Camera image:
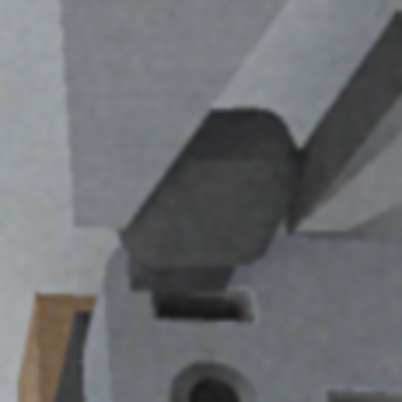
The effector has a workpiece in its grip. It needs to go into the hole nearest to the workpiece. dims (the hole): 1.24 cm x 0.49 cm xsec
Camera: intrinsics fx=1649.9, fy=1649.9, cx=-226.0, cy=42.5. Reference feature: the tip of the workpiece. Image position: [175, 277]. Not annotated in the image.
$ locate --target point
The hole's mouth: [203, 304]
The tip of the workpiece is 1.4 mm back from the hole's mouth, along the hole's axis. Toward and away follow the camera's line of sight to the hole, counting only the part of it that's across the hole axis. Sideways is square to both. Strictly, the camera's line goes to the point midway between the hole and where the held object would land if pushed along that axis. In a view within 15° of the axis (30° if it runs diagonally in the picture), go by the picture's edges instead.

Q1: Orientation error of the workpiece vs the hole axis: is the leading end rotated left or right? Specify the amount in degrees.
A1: 2° left
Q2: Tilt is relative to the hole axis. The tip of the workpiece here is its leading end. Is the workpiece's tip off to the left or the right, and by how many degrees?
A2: The left, 2°
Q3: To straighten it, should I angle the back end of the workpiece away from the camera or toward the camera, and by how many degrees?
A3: Away from the camera, 6 degrees
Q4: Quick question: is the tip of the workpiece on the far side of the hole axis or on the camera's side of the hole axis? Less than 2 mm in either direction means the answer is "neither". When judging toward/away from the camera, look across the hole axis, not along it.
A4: neither
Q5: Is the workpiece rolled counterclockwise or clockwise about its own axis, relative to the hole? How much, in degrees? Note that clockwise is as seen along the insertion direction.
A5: 3° counterclockwise
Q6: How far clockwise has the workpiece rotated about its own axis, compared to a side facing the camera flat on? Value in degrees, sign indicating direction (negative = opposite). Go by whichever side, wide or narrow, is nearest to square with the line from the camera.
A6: -25
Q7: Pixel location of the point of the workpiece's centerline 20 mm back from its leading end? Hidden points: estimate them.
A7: [205, 200]
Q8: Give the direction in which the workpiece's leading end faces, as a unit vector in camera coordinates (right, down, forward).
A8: [0.03, 0.56, 0.83]
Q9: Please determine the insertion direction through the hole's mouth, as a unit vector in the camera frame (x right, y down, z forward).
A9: [0.02, 0.65, 0.76]
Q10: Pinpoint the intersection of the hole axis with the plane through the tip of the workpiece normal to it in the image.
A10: [205, 298]
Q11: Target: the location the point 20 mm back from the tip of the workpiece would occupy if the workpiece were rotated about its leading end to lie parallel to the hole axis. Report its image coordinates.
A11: [204, 185]
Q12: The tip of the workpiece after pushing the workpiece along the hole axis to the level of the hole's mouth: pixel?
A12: [174, 283]
